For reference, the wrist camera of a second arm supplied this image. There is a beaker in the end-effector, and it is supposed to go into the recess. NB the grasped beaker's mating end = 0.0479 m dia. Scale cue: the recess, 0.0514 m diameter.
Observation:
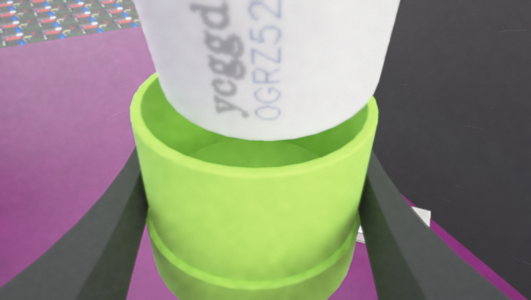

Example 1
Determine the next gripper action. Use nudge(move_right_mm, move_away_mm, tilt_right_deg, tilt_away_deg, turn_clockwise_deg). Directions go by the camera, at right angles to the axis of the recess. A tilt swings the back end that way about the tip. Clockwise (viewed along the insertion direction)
nudge(-2.9, -1.7, 3, 11, 0)
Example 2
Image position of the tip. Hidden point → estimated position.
(268, 61)
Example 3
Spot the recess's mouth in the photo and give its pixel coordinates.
(255, 96)
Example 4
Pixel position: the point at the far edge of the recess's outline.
(257, 50)
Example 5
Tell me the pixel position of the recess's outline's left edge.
(143, 94)
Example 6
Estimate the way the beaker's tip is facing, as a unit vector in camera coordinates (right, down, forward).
[0.03, 0.66, 0.75]
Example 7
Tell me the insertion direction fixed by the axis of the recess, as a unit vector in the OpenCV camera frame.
[-0.02, 0.79, 0.61]
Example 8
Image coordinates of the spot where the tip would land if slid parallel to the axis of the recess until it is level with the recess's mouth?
(267, 93)
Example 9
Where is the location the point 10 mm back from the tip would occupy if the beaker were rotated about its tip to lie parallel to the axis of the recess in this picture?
(270, 16)
